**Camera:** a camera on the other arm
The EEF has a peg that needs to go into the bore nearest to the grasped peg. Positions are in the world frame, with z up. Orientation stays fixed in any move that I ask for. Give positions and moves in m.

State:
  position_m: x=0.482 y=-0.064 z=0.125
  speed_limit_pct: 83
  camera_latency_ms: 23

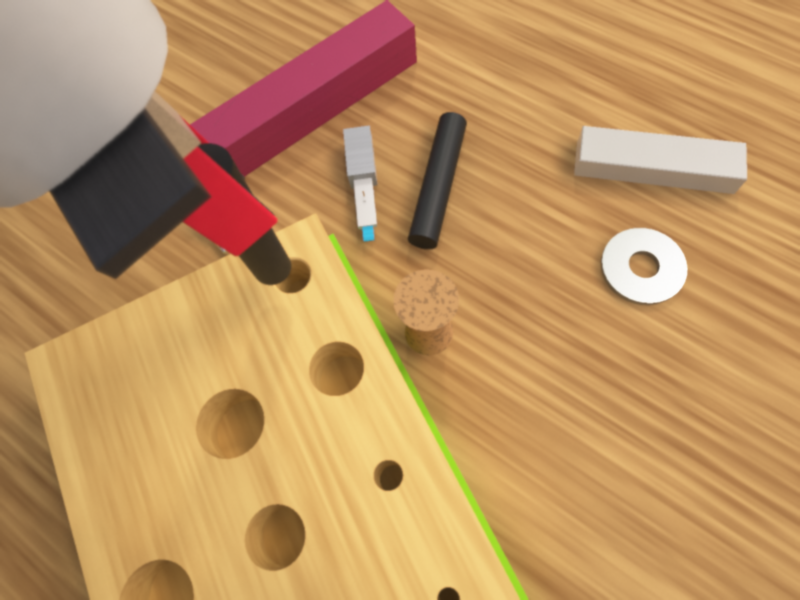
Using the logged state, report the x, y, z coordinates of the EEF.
x=0.482 y=-0.064 z=0.125

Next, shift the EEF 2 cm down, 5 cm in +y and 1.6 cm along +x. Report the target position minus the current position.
x=0.016 y=0.050 z=-0.020

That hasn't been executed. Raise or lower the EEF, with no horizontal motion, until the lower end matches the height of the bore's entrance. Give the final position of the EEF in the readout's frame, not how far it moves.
x=0.482 y=-0.064 z=0.103
